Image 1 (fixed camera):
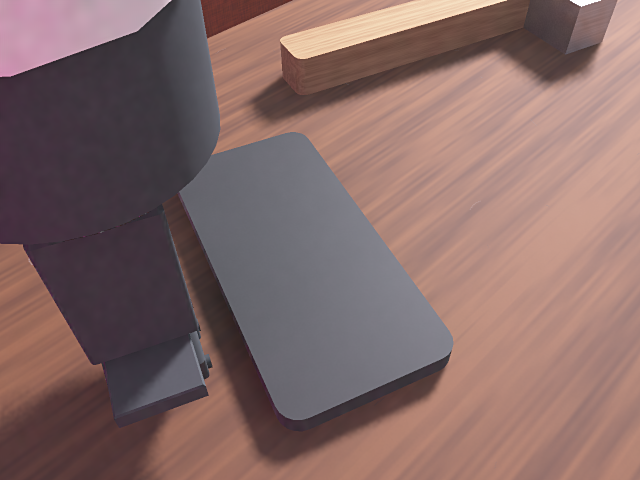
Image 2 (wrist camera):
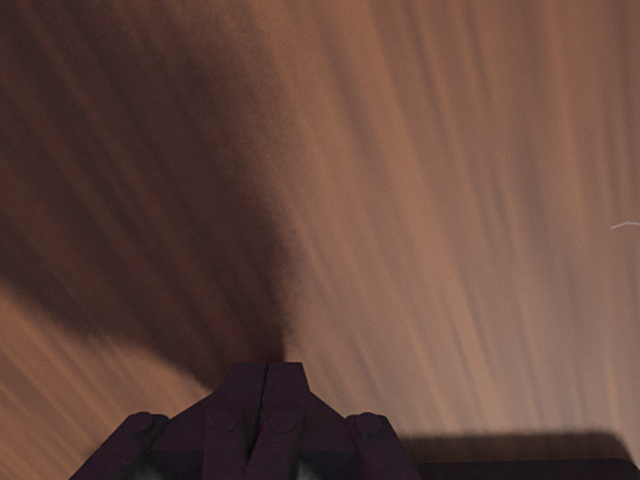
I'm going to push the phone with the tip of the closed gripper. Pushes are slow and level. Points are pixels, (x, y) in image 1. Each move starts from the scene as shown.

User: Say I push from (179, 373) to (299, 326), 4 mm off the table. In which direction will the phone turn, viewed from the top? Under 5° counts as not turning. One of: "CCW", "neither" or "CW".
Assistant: CCW

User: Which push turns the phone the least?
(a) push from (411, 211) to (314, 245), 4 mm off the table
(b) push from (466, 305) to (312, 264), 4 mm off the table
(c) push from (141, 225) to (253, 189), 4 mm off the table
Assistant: (a)

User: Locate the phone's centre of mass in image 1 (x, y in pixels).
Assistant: (295, 252)

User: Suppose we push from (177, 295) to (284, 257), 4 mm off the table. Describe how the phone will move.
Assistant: It slides along with almost no turn.

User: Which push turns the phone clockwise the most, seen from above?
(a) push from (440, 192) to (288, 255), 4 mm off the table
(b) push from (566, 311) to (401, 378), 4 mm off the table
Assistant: (b)

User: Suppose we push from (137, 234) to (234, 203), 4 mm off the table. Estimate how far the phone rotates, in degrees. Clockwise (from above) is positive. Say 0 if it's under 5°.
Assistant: 20

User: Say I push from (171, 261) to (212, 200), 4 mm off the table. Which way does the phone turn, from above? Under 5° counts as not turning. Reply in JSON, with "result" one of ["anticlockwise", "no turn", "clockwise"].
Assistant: {"result": "clockwise"}

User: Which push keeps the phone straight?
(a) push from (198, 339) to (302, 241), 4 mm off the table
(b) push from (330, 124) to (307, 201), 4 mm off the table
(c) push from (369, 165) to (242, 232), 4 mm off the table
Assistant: (a)
